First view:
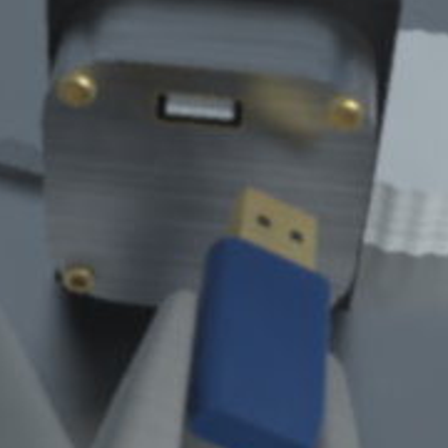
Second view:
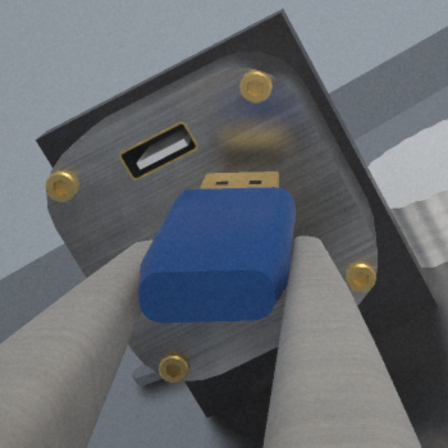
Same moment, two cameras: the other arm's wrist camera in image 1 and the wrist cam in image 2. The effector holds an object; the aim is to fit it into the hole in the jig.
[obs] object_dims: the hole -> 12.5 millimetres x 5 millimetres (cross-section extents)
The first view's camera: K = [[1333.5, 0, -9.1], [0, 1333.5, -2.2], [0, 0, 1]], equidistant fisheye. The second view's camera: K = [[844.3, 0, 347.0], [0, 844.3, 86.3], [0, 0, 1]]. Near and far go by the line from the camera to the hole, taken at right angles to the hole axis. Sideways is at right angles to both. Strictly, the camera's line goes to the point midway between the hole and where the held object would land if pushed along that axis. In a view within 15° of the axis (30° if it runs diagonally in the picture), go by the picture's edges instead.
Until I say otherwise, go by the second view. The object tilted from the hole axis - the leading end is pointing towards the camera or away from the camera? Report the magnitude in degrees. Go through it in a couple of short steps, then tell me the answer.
If it were straight, the object would be seen about 19° from end-on
It's seen about 19° from end-on
Its rear end leans 19 - 19 = 0°
=> 0°

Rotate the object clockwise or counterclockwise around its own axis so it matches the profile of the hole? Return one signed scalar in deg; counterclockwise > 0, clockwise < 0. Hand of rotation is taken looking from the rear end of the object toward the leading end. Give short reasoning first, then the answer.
Across its leading end, its midline runs from (206, 185) to (279, 183)
Matched to the hole, that would run from (211, 200) to (274, 168)
So it's rolled about 26° clockwise
=> 26
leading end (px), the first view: (274, 210)
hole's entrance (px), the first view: (199, 110)
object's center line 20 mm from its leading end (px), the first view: (264, 314)
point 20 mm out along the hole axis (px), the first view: (183, 205)
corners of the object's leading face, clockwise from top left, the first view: (246, 184), (318, 217), (301, 236), (230, 203)
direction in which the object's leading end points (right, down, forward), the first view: [0.22, -0.56, 0.80]
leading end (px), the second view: (243, 184)
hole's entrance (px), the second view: (158, 151)
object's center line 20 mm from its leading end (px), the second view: (228, 229)
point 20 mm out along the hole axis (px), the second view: (131, 188)
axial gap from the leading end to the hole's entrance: 8.6 mm
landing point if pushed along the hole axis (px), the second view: (248, 169)
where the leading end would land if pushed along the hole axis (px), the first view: (278, 171)

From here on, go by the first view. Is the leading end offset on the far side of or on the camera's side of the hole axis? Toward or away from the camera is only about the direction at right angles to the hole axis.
far side

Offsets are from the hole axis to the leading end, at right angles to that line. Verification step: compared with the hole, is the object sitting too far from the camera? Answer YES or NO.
YES
